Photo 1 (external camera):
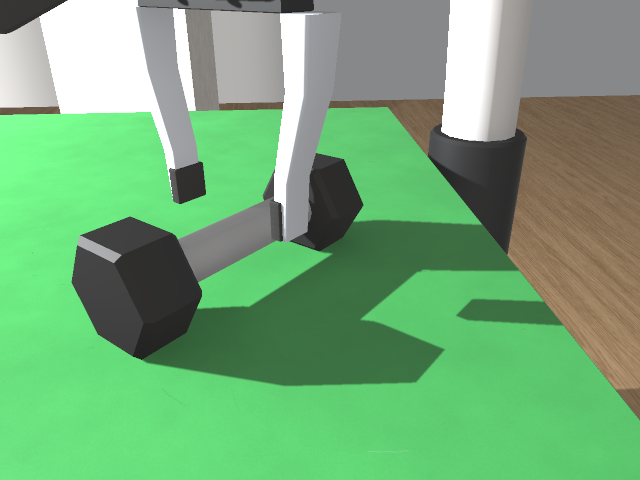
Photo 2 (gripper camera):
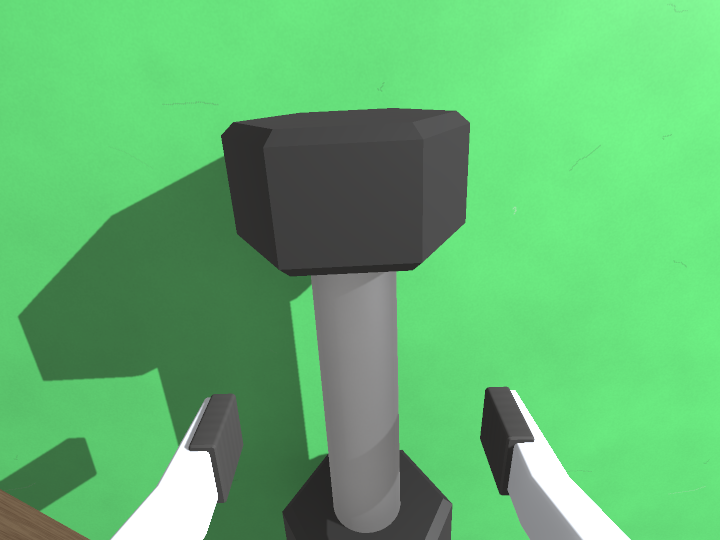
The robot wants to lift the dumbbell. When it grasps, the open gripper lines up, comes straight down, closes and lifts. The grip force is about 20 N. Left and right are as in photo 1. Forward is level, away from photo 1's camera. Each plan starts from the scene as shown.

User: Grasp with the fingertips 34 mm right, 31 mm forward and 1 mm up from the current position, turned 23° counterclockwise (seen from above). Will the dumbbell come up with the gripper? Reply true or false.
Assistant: false

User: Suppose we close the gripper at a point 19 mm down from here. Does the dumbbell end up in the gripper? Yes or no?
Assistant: Yes

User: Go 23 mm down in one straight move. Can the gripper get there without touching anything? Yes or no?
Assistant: Yes

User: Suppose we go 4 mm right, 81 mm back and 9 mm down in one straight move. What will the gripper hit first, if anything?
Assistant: The dumbbell
